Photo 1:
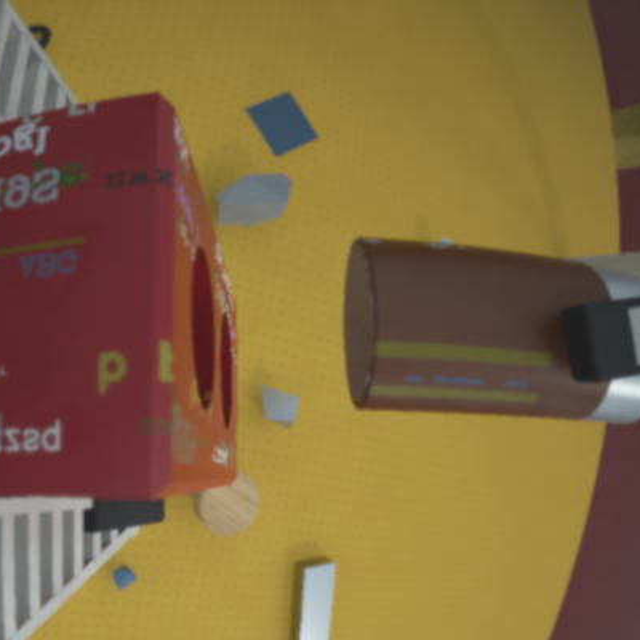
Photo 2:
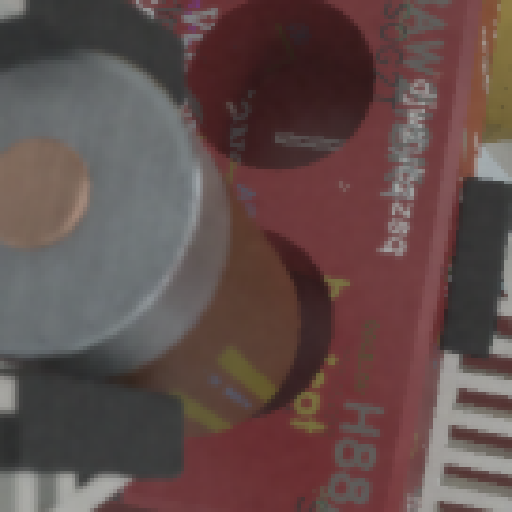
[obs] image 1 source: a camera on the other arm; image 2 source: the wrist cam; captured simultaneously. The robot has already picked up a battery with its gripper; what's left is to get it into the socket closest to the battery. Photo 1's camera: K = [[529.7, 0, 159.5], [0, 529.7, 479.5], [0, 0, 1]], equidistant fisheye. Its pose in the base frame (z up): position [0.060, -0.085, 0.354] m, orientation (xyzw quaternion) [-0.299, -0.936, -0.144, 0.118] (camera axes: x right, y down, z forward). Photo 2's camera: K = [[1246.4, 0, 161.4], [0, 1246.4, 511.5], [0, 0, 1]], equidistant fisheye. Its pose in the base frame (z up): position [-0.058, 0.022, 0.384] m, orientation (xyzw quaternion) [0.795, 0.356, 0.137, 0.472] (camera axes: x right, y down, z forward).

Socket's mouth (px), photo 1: (205, 328)
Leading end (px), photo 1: (355, 323)
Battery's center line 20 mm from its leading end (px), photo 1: (478, 330)
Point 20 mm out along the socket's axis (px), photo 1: (330, 327)
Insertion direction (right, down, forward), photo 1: [-0.97, -0.02, 0.22]
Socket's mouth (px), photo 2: (235, 321)
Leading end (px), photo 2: (190, 326)
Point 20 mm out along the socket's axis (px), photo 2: (199, 293)
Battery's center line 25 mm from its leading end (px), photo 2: (128, 273)
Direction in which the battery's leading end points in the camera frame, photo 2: [0.26, 0.07, 0.96]
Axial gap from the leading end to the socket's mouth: 23.3 mm
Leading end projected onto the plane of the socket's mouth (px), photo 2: (232, 355)
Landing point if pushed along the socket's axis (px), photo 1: (200, 324)
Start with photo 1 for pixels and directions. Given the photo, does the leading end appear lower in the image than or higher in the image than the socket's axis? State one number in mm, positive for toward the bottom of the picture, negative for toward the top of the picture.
-0.8
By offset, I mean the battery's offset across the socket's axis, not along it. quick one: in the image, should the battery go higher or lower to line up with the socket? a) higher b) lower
b
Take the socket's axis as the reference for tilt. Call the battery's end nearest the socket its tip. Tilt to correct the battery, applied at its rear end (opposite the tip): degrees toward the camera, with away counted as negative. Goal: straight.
2°
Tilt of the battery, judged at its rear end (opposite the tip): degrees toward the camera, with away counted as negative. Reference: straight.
-2°
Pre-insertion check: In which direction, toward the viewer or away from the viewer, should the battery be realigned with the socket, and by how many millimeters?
Away from the viewer, 4.5 mm
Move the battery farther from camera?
Yes
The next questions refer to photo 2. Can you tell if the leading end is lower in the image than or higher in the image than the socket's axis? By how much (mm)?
4.6 mm lower
